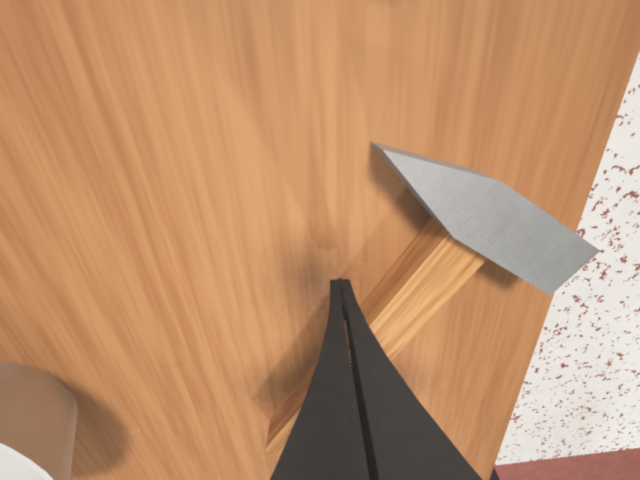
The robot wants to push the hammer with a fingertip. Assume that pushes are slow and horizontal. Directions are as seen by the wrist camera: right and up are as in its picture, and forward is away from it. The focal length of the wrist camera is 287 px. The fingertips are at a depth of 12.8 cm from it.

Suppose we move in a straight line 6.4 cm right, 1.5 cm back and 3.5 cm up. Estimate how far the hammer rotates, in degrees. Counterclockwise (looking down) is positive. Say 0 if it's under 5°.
-14

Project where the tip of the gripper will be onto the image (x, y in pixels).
[505, 200]

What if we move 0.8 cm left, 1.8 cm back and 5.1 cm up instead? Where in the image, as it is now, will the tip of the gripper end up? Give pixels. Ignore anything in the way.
[322, 157]

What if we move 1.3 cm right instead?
[368, 284]
